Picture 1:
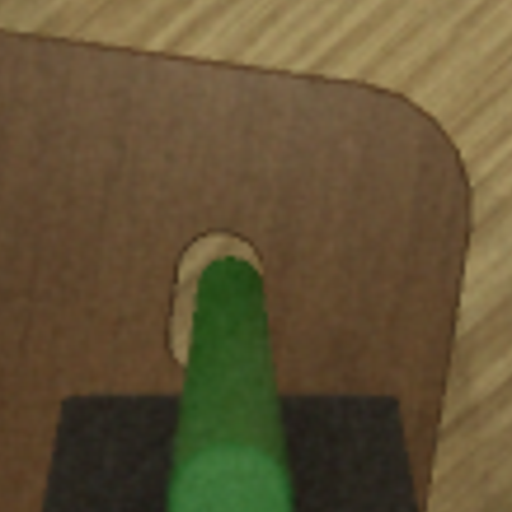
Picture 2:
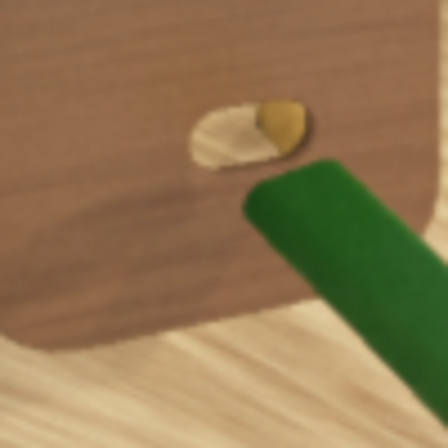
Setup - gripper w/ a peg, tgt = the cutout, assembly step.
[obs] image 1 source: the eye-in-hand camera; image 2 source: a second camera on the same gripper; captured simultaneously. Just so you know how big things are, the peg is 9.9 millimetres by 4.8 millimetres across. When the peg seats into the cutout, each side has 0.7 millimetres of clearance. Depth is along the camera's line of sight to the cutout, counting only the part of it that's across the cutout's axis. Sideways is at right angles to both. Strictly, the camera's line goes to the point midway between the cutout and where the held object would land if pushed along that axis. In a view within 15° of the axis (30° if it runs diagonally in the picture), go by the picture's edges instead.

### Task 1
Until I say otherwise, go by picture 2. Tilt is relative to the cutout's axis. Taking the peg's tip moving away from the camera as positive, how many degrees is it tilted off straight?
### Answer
-3°
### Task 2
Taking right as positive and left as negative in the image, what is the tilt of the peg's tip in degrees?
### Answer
-3°
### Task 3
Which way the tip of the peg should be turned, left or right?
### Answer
It should be turned to the right.
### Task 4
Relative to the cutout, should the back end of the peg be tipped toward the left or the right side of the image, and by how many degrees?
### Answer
Toward the left side, 3 degrees
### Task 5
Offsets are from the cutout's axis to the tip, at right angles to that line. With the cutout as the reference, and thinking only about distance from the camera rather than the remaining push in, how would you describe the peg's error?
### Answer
Further from the camera than the target
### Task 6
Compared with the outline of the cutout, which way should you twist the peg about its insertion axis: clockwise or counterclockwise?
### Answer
Twist it clockwise.
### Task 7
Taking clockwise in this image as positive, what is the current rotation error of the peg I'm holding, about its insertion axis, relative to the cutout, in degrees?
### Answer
-8°
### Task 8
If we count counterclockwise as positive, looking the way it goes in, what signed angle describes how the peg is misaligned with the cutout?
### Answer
8°
